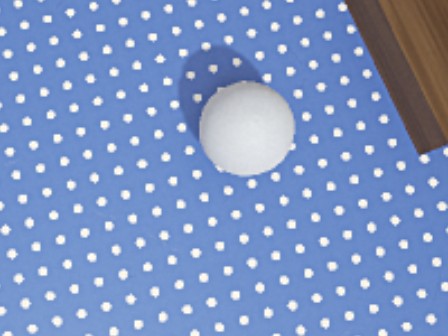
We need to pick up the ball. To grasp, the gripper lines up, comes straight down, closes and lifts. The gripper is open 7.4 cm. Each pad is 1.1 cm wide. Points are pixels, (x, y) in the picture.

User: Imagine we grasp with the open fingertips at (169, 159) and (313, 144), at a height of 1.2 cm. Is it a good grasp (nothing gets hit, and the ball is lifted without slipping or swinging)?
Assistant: Yes
